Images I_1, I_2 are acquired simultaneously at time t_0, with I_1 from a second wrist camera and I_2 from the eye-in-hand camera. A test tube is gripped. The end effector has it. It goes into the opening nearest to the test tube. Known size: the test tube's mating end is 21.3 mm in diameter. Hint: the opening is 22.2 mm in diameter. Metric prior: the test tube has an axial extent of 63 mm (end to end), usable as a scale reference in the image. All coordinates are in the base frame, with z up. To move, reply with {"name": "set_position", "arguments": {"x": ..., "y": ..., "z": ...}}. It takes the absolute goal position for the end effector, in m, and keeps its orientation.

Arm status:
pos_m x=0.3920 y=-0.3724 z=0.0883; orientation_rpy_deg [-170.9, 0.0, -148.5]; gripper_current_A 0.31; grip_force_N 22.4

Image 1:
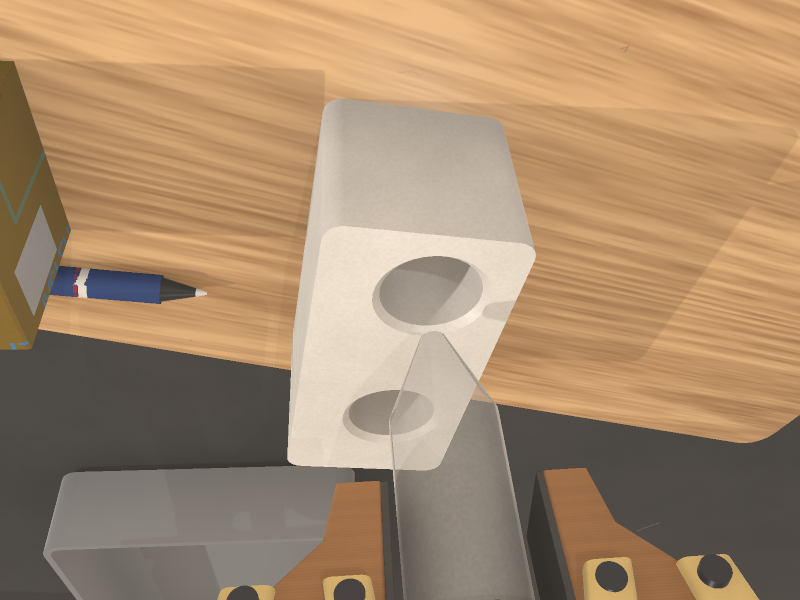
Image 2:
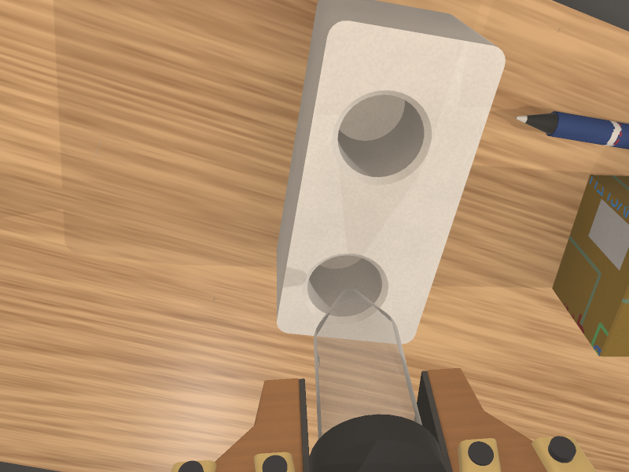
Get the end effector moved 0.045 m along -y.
{"name": "set_position", "arguments": {"x": 0.3920, "y": -0.4174, "z": 0.0883}}
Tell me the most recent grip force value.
22.4 N
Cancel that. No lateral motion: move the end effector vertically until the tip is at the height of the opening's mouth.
{"name": "set_position", "arguments": {"x": 0.3920, "y": -0.3724, "z": 0.0803}}
